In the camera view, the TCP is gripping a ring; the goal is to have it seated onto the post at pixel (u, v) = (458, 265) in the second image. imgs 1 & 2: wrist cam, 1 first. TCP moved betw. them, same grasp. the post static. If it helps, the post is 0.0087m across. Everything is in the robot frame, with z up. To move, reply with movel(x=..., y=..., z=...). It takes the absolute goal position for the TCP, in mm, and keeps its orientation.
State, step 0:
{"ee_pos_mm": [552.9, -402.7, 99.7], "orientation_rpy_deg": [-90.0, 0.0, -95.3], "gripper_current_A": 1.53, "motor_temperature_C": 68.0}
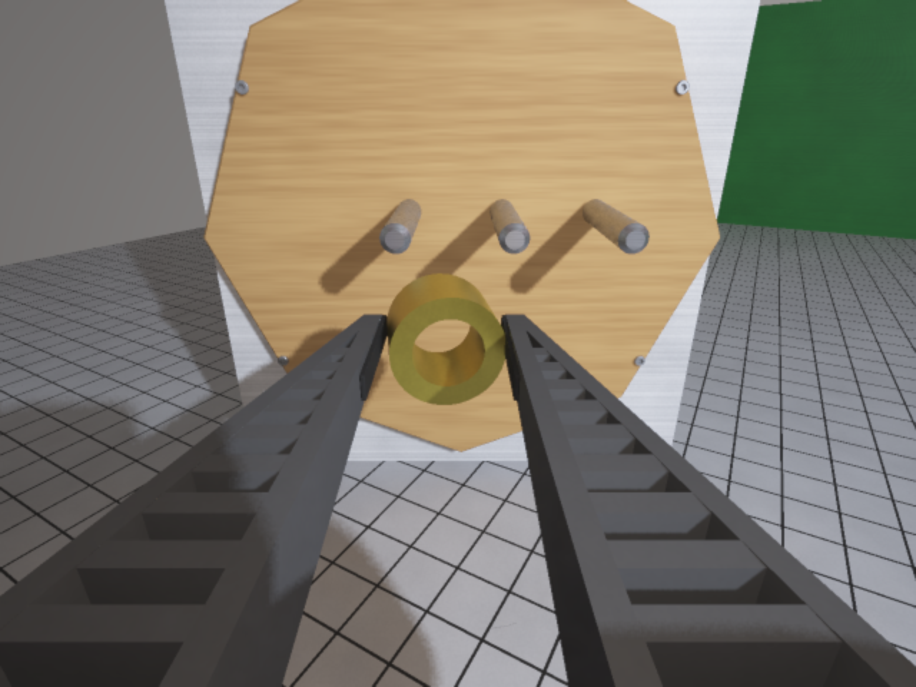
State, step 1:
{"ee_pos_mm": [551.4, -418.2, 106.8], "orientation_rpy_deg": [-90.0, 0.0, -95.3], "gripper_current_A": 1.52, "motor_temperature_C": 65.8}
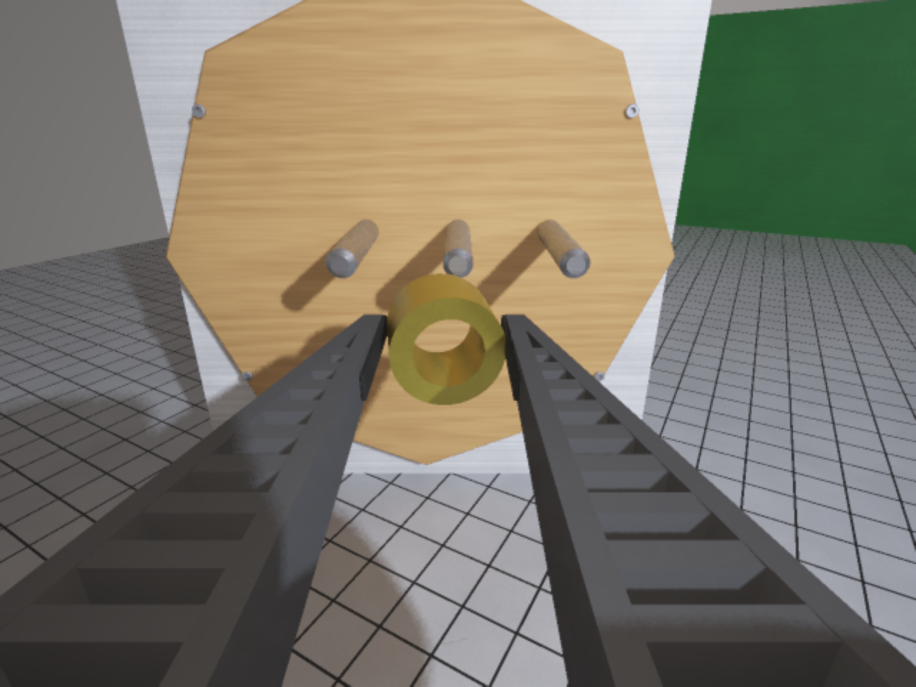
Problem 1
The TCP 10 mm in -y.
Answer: movel(x=551.4, y=-428.2, z=106.8)
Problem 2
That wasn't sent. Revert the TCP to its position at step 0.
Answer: movel(x=552.9, y=-402.7, z=99.7)
